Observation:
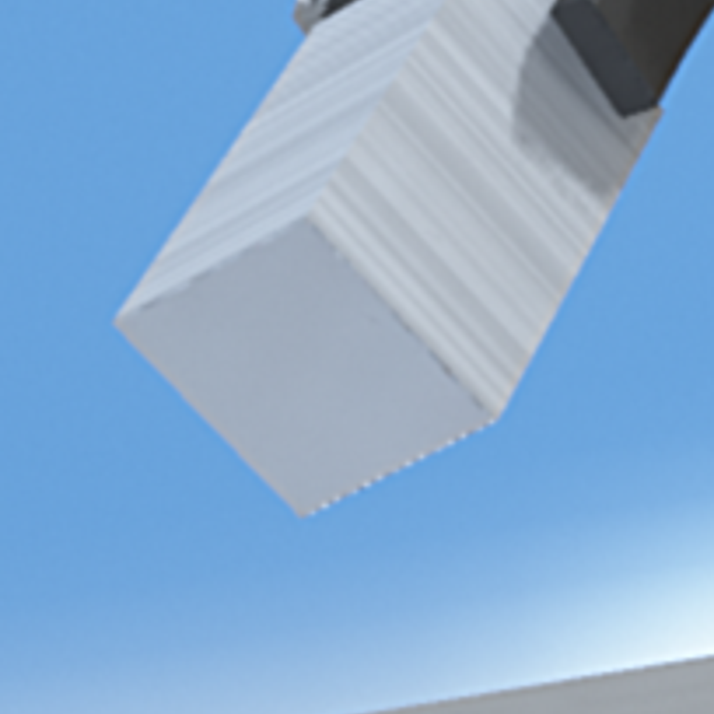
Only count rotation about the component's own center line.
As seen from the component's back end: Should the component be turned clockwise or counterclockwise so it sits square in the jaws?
counterclockwise
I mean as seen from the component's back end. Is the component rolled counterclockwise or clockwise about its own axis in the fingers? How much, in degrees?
clockwise, 9°
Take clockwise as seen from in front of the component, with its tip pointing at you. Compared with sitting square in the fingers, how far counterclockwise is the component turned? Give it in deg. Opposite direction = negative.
+9
